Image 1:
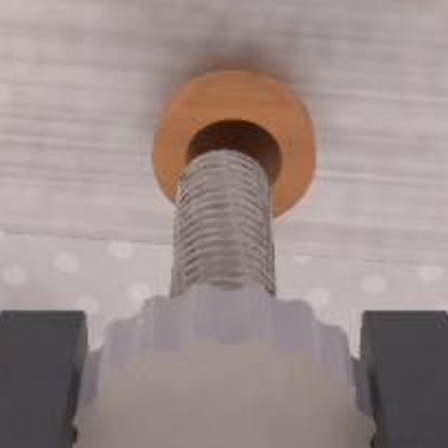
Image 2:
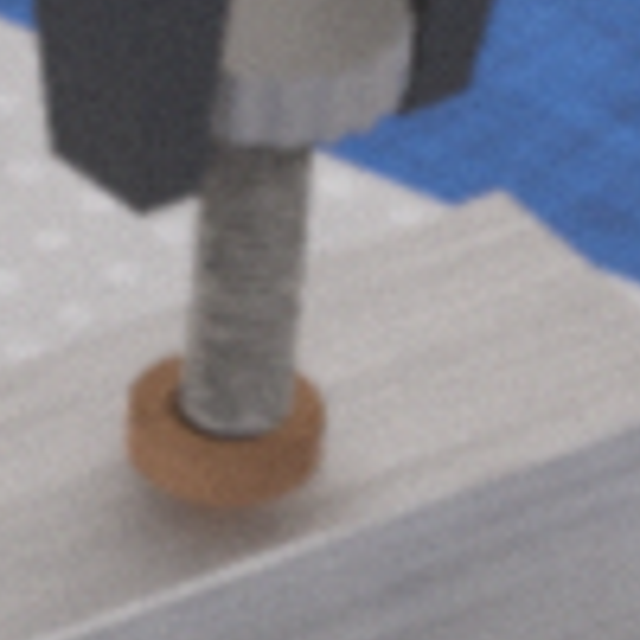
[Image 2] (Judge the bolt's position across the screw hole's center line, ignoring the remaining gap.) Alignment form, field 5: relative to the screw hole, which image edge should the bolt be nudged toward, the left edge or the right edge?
Left edge
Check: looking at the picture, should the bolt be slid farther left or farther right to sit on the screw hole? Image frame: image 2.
Farther left
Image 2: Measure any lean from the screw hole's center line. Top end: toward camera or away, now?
away
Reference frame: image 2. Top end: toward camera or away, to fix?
toward
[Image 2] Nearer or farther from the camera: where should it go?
farther
